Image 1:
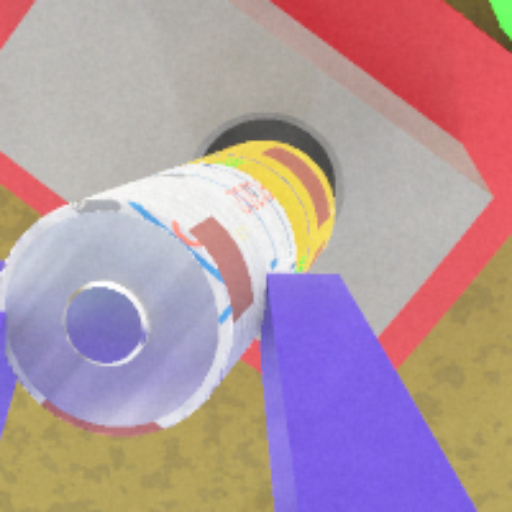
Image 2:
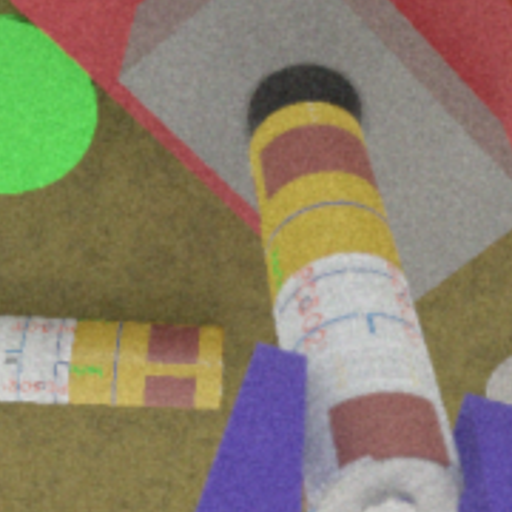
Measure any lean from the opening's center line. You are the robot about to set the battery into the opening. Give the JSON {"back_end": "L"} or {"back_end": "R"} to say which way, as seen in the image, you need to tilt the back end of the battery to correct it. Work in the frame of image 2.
{"back_end": "L"}
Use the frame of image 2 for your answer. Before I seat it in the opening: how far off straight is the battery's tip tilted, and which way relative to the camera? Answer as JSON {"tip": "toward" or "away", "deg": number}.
{"tip": "toward", "deg": 11}
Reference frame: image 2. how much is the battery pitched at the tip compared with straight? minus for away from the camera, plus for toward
+11°
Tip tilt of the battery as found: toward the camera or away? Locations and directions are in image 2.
As found, the tip is tilted 11° toward the camera.
